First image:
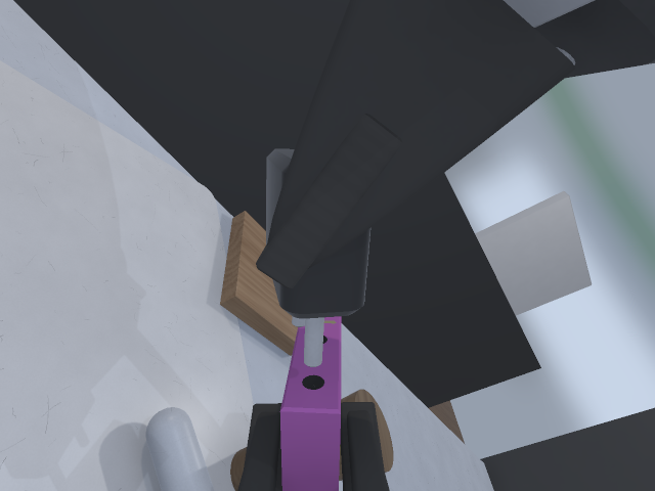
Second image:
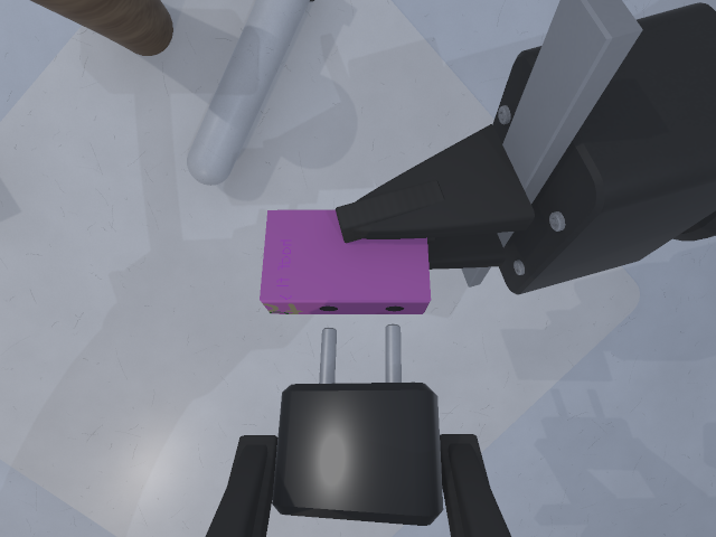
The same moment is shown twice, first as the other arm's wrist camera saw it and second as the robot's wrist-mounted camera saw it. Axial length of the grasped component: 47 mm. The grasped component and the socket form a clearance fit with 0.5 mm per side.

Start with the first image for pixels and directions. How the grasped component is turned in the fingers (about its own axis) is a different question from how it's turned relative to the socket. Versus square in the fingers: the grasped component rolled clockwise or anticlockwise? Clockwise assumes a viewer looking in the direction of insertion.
Anticlockwise

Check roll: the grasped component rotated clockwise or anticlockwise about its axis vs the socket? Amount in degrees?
Anticlockwise, 15°

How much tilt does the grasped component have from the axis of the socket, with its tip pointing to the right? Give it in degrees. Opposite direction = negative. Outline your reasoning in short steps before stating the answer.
Tip at (305, 342)
10 mm back along its center line: (306, 307)
If it were straight, that would be at (305, 307)
The difference has a component of 1.4 px to the right
At about 3.98 px/mm, that's 1.4 / 3.98 = 0.4 mm
Its tail end leans asin(0.4 / 10) = 2° that way, so its tip points to the left
Answer: -2

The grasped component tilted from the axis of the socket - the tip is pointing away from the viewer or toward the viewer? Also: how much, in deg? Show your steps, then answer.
If it were straight, the grasped component would be seen about 58° from end-on
It's seen about 59° from end-on
Its tail end leans 59 - 58 = 1° away from the viewer, so its tip points toward the viewer
Answer: Toward, 1°
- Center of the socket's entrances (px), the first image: (315, 358)
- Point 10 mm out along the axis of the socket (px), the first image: (316, 325)
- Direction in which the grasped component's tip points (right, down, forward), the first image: [-0.05, 0.95, 0.29]
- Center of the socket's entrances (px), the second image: (361, 308)
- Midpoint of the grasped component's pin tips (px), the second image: (360, 327)
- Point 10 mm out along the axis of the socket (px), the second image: (361, 343)
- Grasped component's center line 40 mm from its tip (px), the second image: (357, 482)
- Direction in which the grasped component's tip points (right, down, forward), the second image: [0.03, -0.92, 0.39]
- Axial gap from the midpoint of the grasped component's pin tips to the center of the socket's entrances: 4.8 mm
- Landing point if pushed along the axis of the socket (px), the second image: (360, 311)
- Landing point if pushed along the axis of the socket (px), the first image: (305, 357)

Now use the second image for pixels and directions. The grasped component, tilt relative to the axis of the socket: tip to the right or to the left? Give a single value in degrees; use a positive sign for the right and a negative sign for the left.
1
